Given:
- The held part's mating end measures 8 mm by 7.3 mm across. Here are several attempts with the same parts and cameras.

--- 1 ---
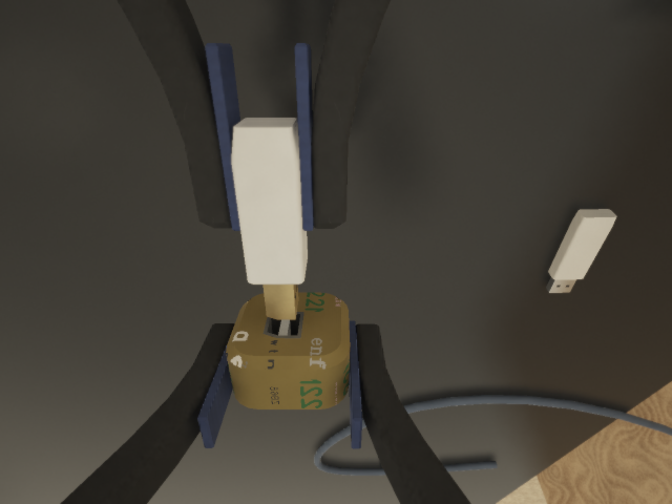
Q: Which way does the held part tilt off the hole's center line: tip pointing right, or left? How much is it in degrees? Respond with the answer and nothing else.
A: 0 degrees

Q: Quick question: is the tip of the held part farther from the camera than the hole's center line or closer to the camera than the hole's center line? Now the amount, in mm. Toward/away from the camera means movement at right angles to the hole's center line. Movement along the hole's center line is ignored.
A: 0 mm

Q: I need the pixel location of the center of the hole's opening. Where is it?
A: [284, 324]

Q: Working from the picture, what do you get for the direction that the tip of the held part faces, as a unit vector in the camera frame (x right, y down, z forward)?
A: [0.00, 0.87, 0.49]

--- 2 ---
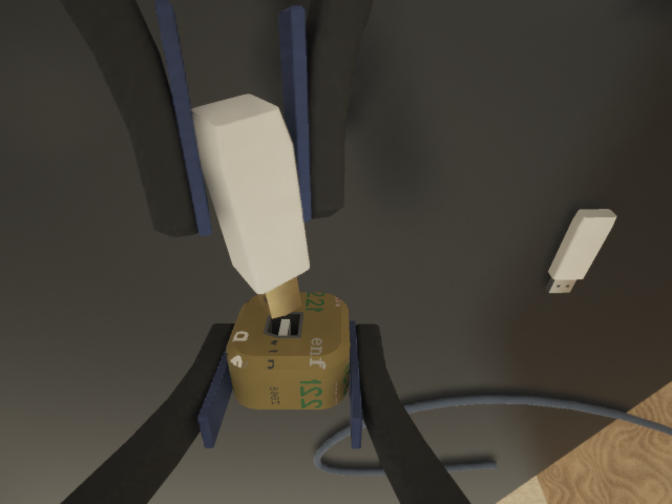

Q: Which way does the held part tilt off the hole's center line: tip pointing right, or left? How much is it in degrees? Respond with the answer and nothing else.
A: 5 degrees right

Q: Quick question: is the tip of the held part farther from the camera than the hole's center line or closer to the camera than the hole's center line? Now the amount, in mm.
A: 4 mm closer

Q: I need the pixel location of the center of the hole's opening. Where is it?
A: [284, 324]

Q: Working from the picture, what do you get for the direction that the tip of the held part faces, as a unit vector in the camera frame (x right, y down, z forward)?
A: [0.06, 0.76, 0.64]

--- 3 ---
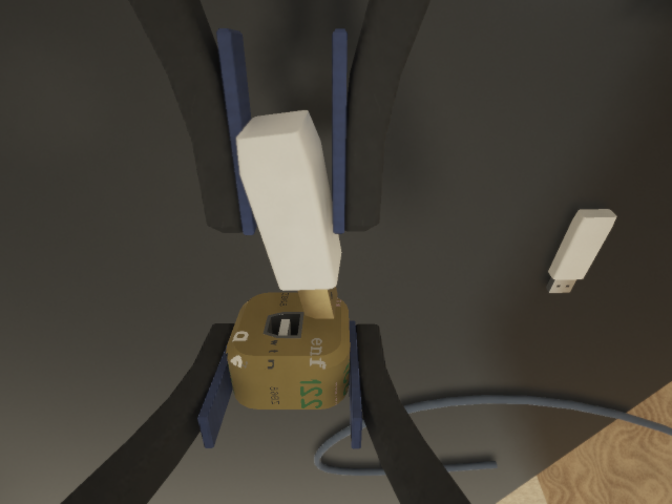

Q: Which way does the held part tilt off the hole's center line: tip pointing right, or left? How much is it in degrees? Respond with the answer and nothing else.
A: 10 degrees right

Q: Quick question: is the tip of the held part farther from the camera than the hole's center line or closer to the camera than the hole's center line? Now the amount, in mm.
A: 3 mm closer

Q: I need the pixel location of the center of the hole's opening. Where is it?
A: [284, 324]

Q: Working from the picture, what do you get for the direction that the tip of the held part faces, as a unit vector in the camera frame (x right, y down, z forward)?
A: [0.15, 0.78, 0.61]

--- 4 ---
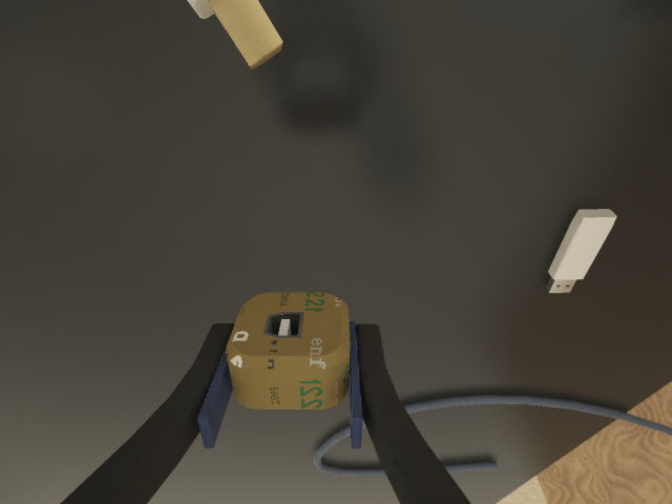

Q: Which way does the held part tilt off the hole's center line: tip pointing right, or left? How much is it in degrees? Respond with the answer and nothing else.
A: 31 degrees right

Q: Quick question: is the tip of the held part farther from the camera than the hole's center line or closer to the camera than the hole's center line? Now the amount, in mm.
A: 5 mm farther

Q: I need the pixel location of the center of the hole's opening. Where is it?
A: [284, 324]

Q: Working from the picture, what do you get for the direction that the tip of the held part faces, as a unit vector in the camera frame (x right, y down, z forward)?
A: [0.53, 0.75, 0.39]

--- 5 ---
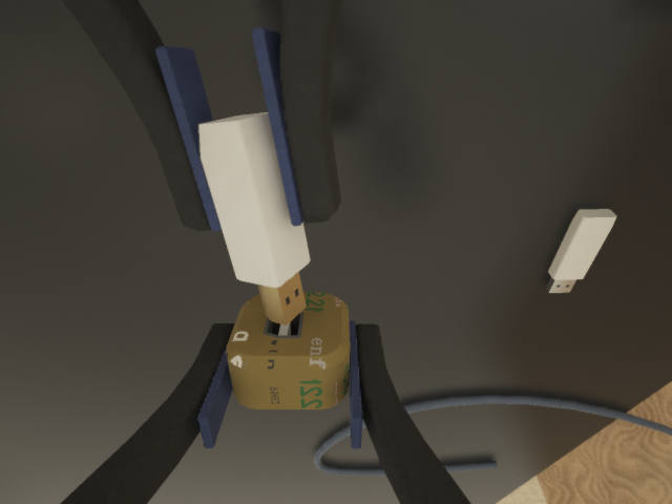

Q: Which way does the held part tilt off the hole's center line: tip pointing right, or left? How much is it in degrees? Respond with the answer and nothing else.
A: 8 degrees right

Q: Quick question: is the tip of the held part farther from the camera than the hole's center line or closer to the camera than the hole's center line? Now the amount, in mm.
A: 3 mm closer

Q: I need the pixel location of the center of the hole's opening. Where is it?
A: [284, 324]

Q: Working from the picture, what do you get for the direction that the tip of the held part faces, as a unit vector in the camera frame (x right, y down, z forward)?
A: [0.14, 0.89, 0.43]

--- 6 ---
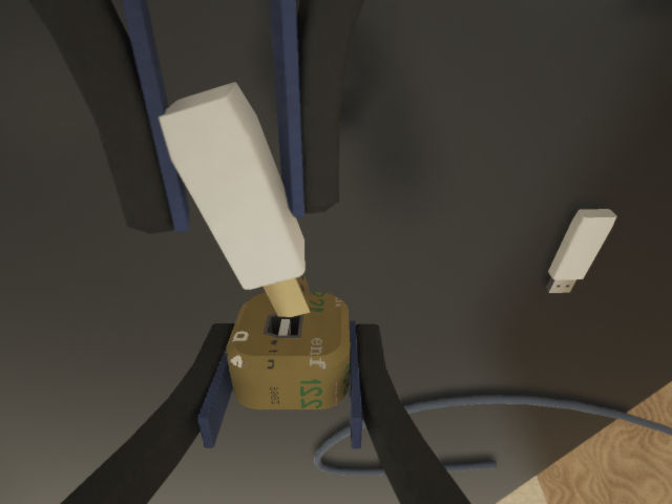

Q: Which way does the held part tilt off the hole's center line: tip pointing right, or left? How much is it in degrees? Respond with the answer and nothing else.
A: 16 degrees right

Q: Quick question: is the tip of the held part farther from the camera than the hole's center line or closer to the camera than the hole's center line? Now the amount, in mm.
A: 8 mm closer

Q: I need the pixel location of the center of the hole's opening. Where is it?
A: [284, 324]

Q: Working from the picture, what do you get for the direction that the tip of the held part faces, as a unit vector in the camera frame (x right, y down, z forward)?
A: [0.25, 0.77, 0.58]

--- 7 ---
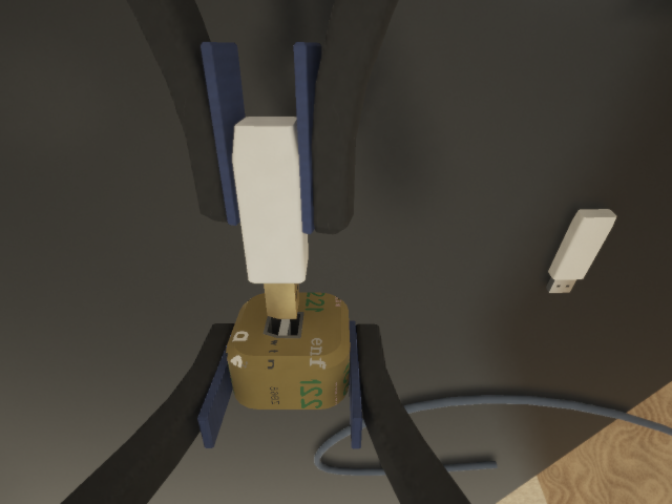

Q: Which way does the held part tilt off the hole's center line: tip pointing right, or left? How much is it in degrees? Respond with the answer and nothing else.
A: 0 degrees

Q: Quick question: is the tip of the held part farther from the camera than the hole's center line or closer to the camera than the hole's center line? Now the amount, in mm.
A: 0 mm

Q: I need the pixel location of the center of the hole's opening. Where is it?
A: [284, 324]

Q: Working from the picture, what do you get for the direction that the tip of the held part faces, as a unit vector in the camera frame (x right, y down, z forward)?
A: [0.00, 0.88, 0.48]

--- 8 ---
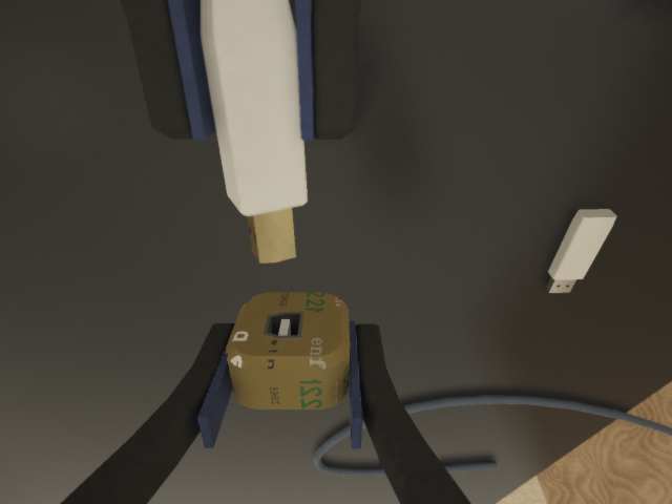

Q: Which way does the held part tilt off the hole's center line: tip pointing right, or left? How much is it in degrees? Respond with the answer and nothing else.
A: 1 degree right

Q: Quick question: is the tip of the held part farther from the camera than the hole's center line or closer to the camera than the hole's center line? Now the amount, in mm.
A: 7 mm closer

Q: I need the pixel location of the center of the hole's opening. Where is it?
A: [284, 324]

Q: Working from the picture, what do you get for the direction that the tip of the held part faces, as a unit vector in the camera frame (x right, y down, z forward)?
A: [0.02, 0.88, 0.48]
